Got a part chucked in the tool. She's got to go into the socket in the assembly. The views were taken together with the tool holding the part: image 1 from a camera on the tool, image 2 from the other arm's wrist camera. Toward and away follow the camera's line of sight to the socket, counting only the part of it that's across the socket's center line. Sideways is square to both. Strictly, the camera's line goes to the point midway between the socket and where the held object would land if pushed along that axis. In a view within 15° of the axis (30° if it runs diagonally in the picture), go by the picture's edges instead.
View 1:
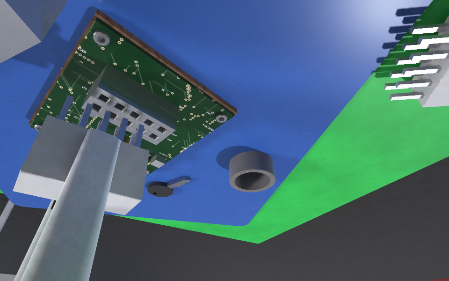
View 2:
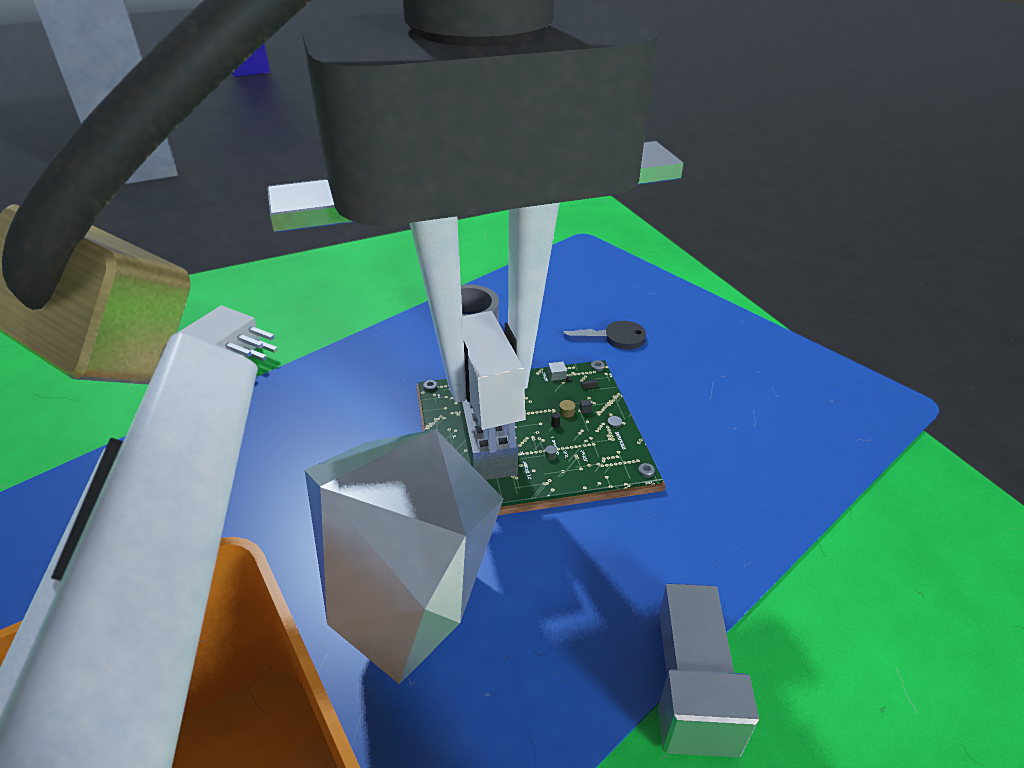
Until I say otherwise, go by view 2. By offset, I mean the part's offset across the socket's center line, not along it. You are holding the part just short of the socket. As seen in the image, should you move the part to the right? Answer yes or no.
No

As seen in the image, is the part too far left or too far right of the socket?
Too far right

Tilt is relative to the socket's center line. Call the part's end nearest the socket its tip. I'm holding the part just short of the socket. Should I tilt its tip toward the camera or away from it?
Away from the camera.

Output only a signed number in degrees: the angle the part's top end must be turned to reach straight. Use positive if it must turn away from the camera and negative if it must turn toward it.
-2

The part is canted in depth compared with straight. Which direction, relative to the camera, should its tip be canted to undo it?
Away from the camera

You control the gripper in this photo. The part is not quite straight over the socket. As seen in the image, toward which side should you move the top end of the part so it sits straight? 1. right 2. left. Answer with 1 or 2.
1

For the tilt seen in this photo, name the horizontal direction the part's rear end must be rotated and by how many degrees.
Right, 2°

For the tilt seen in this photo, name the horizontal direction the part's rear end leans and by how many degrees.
Left, 2°

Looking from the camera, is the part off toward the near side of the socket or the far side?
Near side

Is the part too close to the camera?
Yes.

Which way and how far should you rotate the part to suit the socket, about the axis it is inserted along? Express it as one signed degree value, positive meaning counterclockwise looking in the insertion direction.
-6°

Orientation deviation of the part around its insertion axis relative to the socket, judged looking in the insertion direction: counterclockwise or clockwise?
counterclockwise
